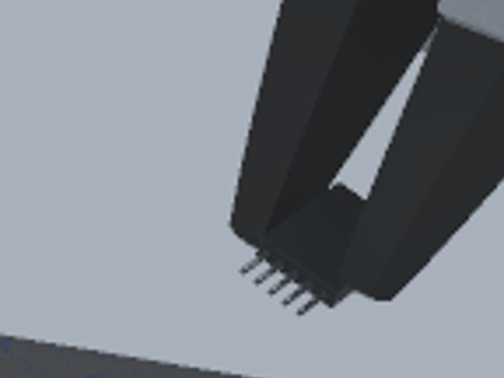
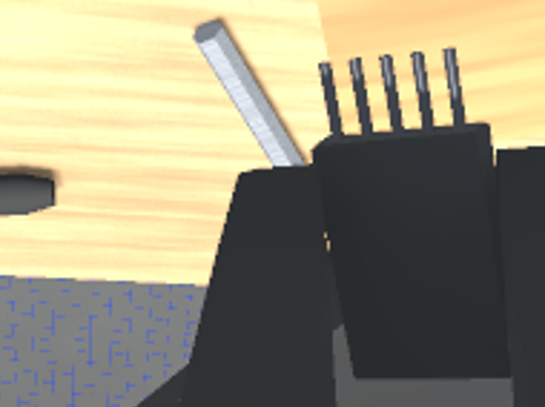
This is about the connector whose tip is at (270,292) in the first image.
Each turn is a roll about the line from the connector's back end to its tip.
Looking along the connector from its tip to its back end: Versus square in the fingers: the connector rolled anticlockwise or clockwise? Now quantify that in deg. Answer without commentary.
20° clockwise
